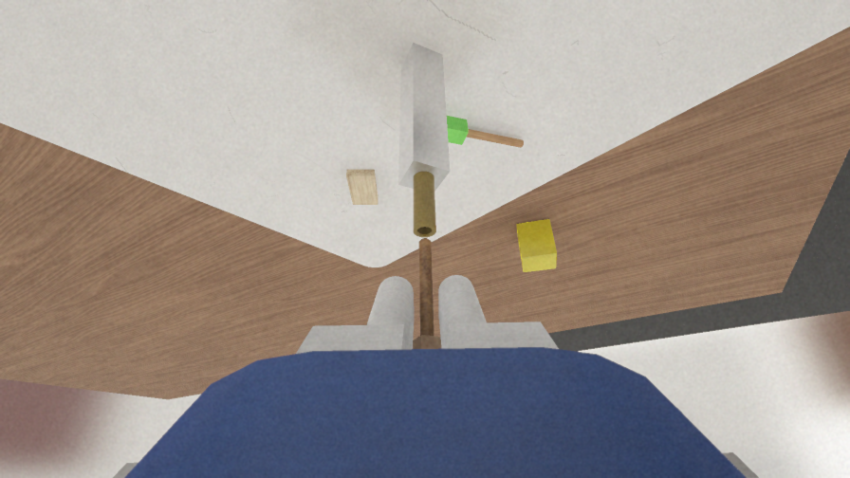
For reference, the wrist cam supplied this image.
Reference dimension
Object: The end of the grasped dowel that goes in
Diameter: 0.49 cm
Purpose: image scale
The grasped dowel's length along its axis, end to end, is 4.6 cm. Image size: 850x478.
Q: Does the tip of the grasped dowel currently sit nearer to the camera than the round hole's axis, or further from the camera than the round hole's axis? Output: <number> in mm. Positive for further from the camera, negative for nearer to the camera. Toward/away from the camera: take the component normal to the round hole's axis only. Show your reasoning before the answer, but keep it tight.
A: Leading end at (424, 240), round hole at (424, 231)
Gap along the axis ≈ 3.9 mm
Pushed straight in, it lands at (424, 231)
Its miss has a component of 0.4 px further from the camera
Scale that way ≈ 1.31 px/mm
Offset = 0.4 / 1.31 = 0.3 mm
So: 0.3

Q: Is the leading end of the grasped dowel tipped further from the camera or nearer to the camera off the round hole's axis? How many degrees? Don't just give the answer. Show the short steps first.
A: Leading end at (424, 240)
30 mm back along its center line: (426, 311)
If it were straight, that would be at (426, 310)
The difference has a component of 0.6 px further from the camera
At about 0.98 px/mm, that's 0.6 / 0.98 = 0.6 mm
Its rear end leans asin(0.6 / 30) = 1° that way, so its leading end points nearer to the camera
So: Nearer, 1 degree

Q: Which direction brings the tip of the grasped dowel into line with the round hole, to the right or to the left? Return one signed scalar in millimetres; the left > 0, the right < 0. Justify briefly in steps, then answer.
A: Leading end at (424, 240), round hole at (424, 231)
Gap along the axis ≈ 3.9 mm
Pushed straight in, it lands at (424, 231)
Its miss has a component of 0.1 px to the right
Scale that way ≈ 2.46 px/mm
Offset = 0.1 / 2.46 = 0.0 mm
So: 0.0

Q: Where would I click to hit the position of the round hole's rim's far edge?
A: (424, 235)

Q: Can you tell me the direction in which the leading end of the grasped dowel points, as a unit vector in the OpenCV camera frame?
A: [-0.02, -0.87, 0.49]
